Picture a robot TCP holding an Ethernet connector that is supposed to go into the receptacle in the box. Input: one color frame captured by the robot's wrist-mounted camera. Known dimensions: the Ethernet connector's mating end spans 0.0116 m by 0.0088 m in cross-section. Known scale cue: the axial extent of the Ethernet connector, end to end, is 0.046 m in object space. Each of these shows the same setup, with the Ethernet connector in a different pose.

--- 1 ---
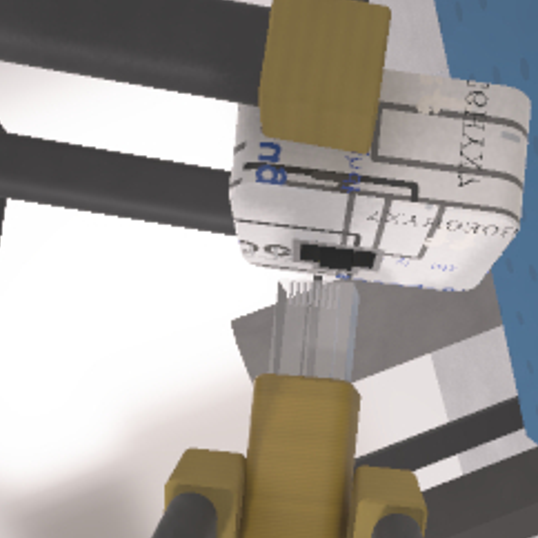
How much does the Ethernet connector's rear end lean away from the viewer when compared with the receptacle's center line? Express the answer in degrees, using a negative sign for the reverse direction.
3
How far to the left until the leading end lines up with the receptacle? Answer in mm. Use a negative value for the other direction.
-2.3
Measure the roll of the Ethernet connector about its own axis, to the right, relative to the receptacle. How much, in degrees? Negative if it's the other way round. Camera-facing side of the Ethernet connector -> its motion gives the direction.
-12
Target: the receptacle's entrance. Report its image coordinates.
(337, 256)
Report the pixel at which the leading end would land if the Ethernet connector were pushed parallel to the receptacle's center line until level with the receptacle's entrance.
(323, 241)
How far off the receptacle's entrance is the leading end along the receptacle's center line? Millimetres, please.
7.0 mm

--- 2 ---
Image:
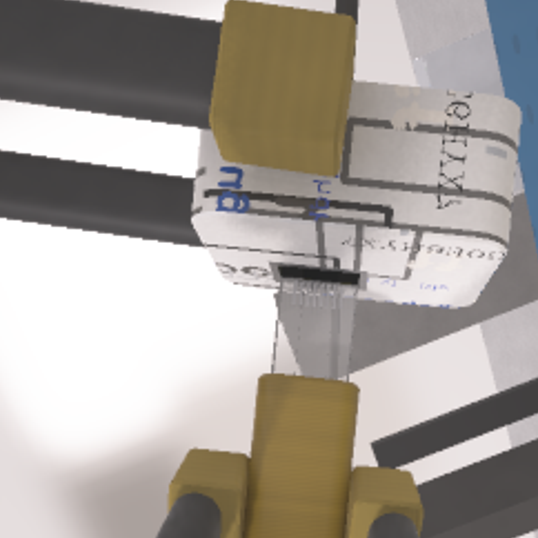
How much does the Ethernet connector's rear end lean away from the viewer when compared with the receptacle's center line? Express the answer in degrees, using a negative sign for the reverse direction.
0
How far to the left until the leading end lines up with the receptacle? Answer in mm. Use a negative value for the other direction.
0.1
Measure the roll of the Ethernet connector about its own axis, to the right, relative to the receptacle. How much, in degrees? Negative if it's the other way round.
3
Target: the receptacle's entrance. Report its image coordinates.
(319, 276)
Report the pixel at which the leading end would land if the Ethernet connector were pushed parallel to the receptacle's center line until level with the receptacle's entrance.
(319, 280)
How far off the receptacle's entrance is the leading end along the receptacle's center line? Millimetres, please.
0.9 mm

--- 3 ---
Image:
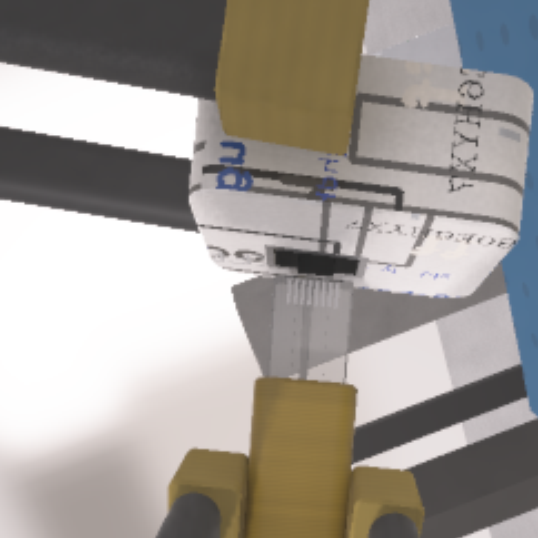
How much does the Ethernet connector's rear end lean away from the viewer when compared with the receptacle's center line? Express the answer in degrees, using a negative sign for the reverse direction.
4
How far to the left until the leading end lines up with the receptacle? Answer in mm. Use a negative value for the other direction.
-0.1
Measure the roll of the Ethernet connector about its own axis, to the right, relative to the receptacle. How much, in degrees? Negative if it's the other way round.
0
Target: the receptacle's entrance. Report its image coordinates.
(316, 262)
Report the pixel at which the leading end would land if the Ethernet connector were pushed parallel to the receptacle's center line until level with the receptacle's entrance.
(315, 270)
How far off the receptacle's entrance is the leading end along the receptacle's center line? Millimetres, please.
1.8 mm

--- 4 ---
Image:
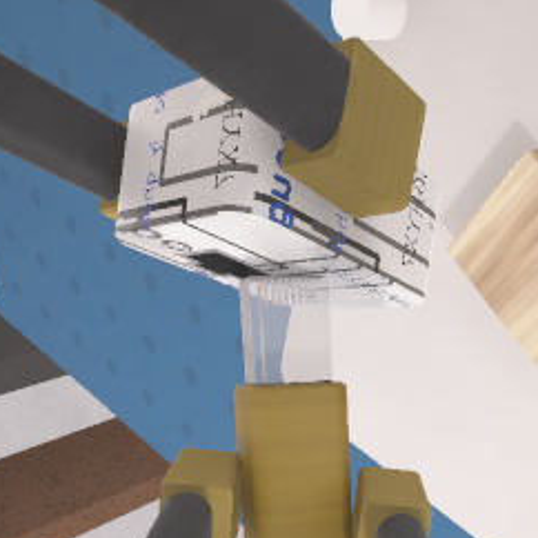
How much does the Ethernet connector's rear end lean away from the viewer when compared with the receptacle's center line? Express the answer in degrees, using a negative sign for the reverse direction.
7
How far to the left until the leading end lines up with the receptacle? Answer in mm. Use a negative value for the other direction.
7.5
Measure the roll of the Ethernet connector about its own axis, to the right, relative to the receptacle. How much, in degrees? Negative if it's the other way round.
-29
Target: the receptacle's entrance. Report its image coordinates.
(232, 266)
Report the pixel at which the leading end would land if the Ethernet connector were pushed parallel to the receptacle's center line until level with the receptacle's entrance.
(284, 266)
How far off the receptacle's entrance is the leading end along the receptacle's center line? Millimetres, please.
1.8 mm

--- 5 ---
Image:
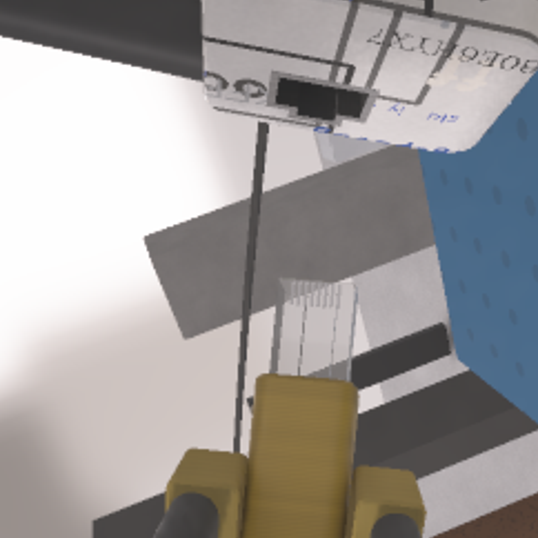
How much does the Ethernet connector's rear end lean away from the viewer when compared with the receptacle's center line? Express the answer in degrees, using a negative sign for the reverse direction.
-2
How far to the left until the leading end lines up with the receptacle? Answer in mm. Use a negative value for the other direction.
2.0
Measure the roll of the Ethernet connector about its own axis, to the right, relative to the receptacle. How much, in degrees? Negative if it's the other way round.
-14
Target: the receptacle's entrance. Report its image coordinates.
(321, 98)
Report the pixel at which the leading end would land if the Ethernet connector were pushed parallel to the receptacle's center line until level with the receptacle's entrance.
(332, 133)
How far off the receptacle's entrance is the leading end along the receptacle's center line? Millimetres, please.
22.8 mm

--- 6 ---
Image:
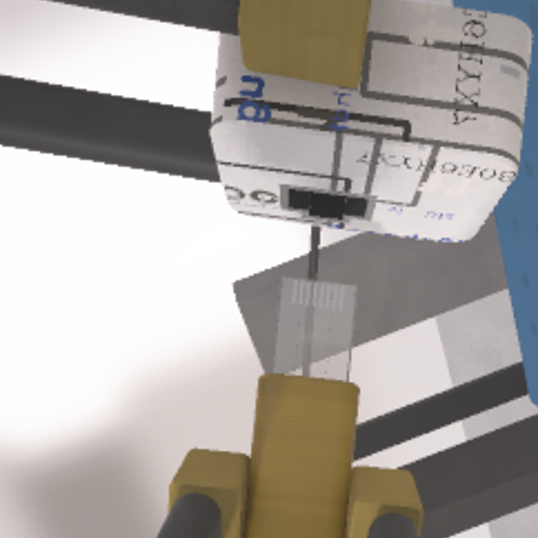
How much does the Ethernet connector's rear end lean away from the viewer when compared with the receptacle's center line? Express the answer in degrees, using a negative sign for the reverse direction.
0
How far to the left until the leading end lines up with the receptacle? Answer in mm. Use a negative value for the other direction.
0.0
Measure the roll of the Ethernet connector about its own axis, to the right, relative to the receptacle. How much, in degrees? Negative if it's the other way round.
0
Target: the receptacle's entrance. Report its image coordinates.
(327, 203)
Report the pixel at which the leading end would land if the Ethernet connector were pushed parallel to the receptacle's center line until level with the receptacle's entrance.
(327, 203)
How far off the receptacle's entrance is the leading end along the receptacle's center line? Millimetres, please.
12.7 mm

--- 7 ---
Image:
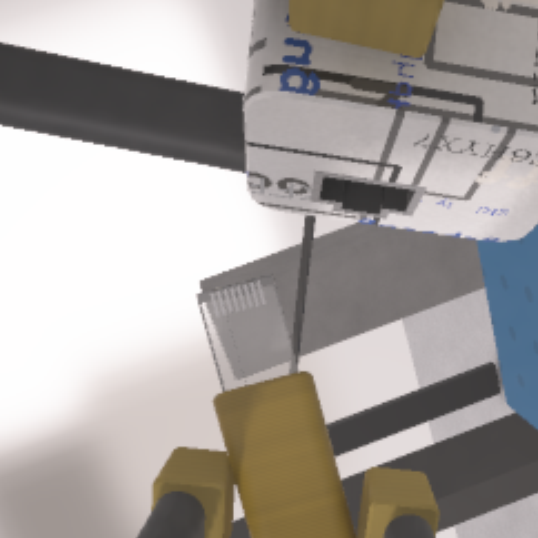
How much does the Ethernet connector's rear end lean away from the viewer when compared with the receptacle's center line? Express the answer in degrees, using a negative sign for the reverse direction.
2
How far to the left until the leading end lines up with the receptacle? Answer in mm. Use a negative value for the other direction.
-17.0
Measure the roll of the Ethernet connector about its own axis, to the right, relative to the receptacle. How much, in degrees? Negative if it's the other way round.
-3
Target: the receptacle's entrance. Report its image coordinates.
(366, 194)
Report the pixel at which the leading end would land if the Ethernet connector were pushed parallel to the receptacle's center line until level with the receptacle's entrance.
(242, 216)
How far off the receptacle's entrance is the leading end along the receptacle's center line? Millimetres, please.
10.9 mm
